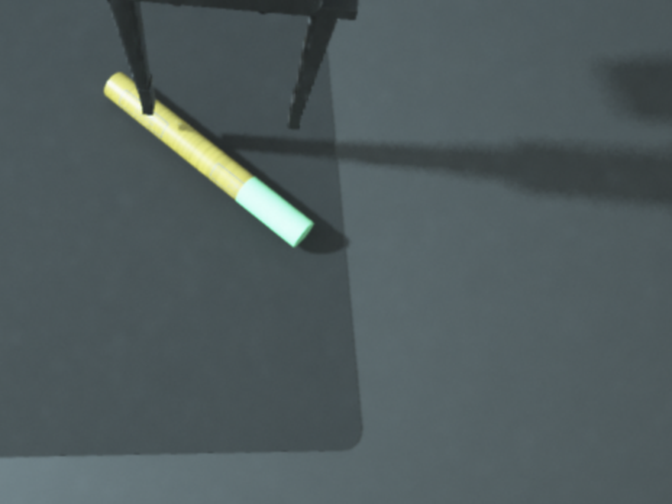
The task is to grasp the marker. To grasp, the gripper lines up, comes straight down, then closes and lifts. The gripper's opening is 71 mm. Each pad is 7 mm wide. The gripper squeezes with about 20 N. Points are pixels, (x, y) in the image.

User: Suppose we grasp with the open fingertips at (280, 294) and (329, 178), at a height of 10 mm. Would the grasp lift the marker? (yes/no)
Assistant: no
